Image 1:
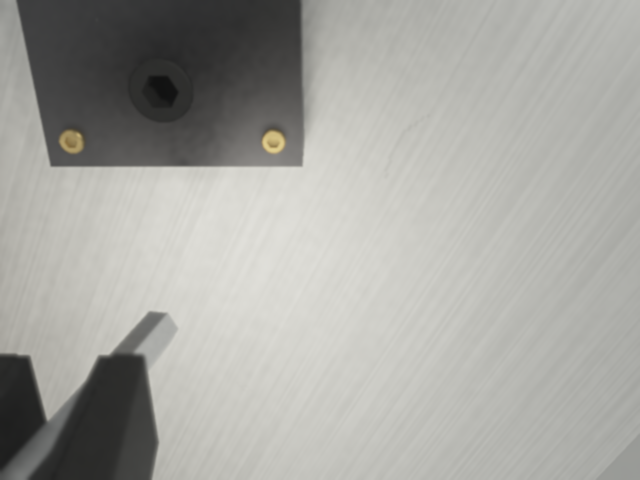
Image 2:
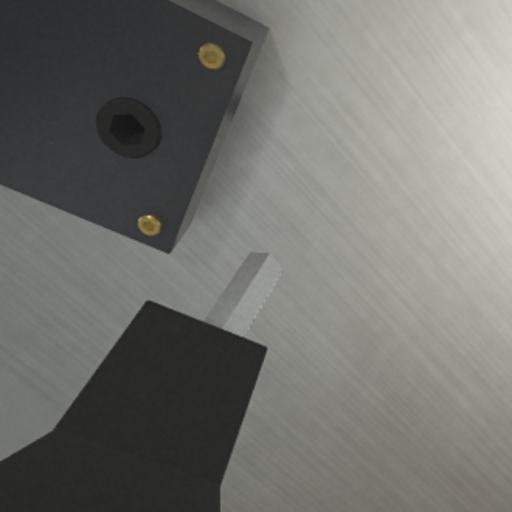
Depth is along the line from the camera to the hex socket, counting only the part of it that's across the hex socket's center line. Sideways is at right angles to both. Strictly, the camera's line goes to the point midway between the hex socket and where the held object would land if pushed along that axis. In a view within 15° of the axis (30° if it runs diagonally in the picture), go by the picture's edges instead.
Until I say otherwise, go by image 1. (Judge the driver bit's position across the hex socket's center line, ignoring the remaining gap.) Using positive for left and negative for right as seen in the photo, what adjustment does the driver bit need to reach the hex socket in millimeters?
+20 mm
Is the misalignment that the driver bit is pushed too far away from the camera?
Yes
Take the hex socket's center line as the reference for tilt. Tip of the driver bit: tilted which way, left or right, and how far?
12° to the right
